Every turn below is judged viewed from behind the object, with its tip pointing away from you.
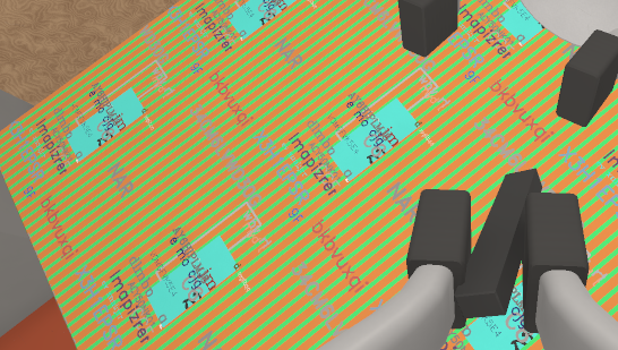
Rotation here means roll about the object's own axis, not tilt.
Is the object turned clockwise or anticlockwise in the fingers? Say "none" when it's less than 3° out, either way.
anticlockwise
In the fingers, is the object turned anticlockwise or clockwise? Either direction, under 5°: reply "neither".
anticlockwise
